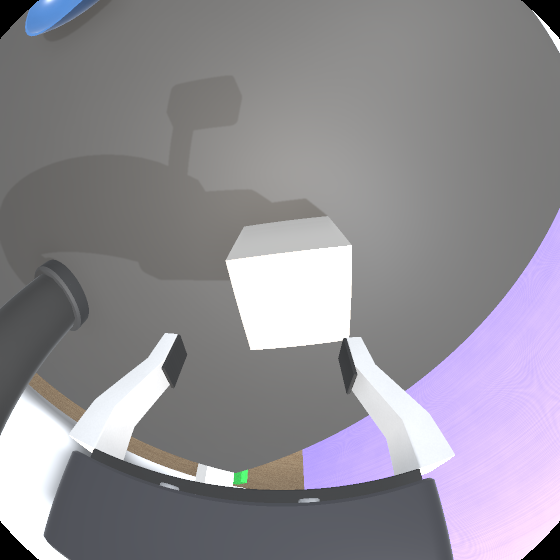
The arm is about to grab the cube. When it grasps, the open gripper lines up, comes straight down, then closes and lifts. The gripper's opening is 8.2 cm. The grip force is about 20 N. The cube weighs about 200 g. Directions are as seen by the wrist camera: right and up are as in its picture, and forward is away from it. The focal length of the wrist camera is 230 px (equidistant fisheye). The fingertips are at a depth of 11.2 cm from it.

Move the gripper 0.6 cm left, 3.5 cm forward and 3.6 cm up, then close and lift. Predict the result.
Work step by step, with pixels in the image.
Open fingertips: (194, 278) and (318, 279)
Their height above the table: 3.0 cm
Way in: a finger hits the cube at (325, 316).
Answer: A finger hits the cube on the way in.

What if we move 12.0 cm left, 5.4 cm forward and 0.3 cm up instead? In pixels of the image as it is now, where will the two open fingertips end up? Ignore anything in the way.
(97, 314) and (167, 320)

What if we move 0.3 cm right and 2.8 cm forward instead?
(204, 333) and (333, 335)

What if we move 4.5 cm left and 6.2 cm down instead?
(136, 423) and (256, 444)

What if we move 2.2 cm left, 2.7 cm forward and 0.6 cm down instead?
(170, 340) and (293, 346)
